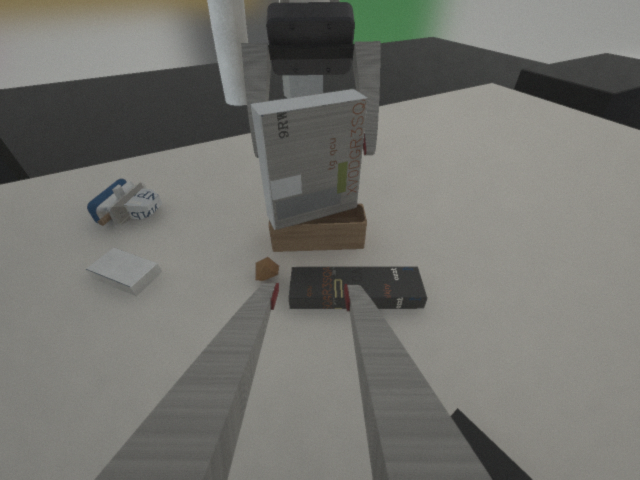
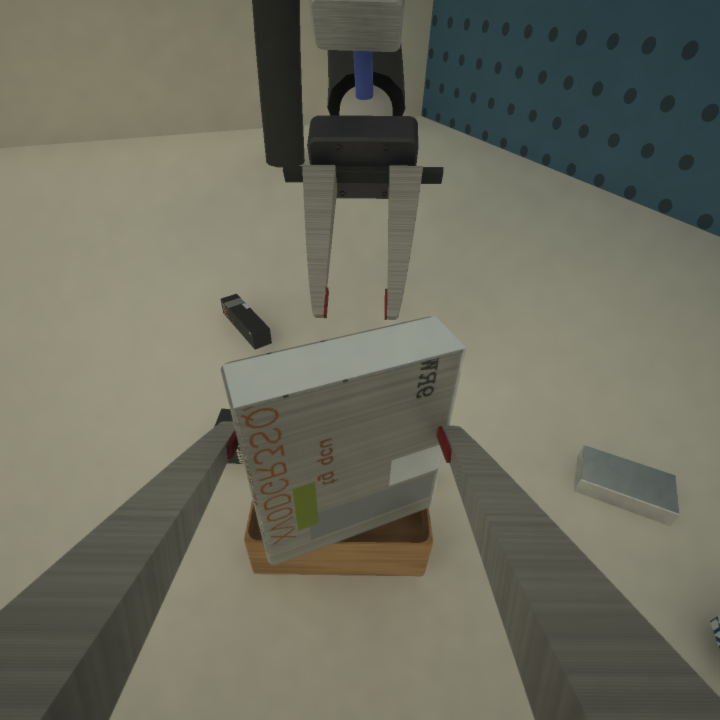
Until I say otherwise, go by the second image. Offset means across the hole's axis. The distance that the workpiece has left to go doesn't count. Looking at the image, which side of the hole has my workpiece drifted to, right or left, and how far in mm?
Right, 3.7 mm

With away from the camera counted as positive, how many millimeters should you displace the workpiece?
1.4 mm

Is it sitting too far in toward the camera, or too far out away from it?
Too far in toward the camera

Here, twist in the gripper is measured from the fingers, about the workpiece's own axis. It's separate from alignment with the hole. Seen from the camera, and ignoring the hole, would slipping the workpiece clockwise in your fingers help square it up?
Yes

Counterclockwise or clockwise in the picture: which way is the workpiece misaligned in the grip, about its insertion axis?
counterclockwise

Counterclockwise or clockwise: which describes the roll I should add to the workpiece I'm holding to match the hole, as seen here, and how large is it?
Clockwise, 22°.

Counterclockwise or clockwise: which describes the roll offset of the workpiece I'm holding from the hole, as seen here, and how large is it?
Counterclockwise, 22°.

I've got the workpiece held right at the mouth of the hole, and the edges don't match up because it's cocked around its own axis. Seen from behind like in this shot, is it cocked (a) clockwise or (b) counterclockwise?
b
